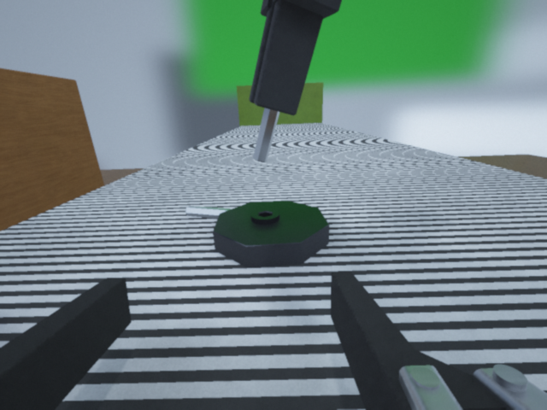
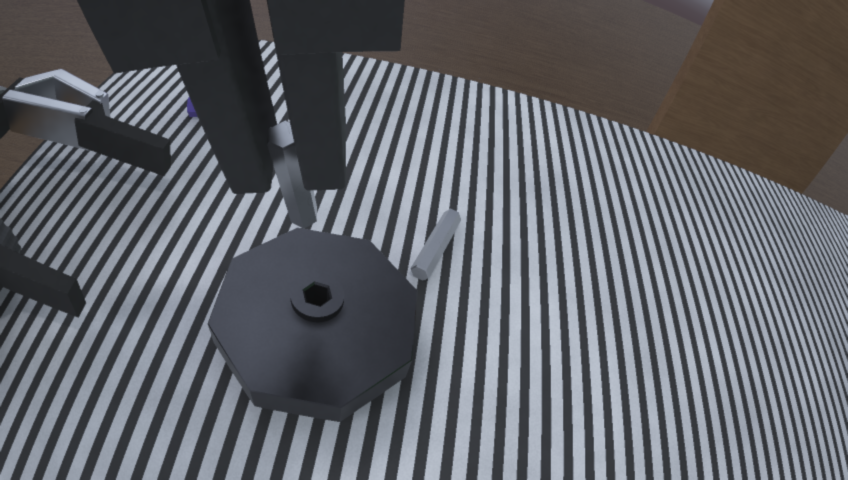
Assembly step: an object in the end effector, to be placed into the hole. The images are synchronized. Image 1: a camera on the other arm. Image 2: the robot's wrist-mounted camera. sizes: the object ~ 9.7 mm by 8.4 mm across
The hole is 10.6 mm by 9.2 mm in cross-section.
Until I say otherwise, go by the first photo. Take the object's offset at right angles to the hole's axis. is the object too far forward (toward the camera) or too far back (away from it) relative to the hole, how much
too far forward, 5.5 mm
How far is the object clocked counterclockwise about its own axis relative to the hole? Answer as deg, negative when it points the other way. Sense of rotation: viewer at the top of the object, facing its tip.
-12
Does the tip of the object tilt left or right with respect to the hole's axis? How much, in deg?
Left, 17°
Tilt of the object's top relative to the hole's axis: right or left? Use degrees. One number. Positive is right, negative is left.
17
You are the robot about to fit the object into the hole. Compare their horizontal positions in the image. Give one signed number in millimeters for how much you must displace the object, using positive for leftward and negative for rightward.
-1.7 mm
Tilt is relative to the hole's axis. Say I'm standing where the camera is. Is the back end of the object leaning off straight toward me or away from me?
Toward
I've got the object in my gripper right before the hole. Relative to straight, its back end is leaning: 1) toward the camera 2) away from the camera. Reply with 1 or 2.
1
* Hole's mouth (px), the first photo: (265, 213)
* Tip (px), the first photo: (259, 160)
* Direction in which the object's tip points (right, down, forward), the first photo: [-0.26, 0.89, 0.38]
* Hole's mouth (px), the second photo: (317, 293)
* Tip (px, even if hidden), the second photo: (304, 216)
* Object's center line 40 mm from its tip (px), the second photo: (286, 142)
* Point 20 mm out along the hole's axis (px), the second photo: (318, 261)
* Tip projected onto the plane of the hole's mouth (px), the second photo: (304, 287)
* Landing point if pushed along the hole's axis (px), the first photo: (263, 216)
